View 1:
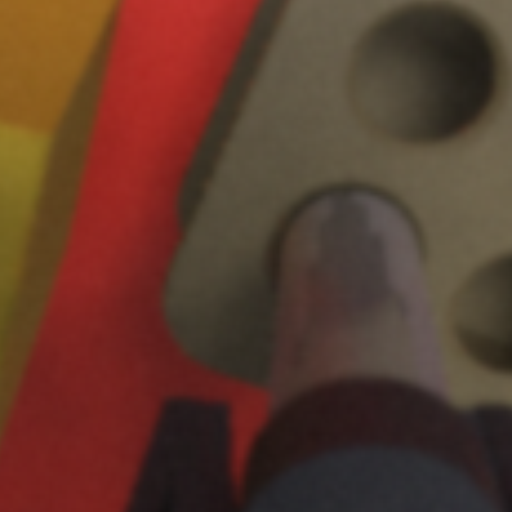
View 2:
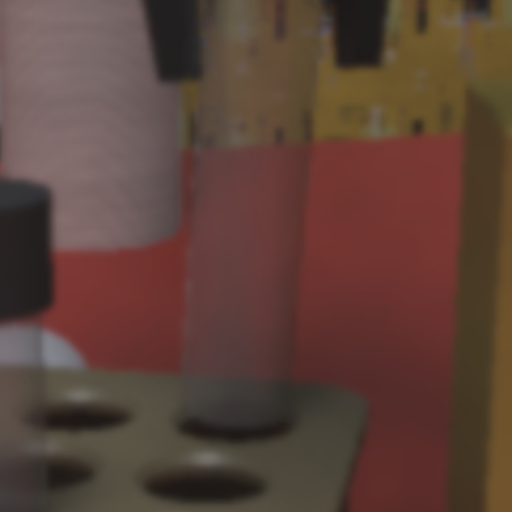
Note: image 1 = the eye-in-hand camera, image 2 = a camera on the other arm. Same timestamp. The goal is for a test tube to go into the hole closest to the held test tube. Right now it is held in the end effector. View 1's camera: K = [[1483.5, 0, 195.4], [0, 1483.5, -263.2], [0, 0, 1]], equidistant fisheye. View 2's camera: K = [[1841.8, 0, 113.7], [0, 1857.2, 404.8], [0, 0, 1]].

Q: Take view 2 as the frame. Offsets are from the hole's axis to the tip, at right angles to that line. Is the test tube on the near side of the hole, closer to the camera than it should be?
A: Yes

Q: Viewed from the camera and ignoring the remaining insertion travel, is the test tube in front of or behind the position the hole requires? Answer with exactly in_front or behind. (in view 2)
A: in_front

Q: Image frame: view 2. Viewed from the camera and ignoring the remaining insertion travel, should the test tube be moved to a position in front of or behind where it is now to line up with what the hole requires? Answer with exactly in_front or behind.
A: behind

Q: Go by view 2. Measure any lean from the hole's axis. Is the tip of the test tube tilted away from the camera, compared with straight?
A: Yes

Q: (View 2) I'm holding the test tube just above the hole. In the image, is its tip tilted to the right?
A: No

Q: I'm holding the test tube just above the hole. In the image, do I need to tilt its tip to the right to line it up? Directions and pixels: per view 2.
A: Yes
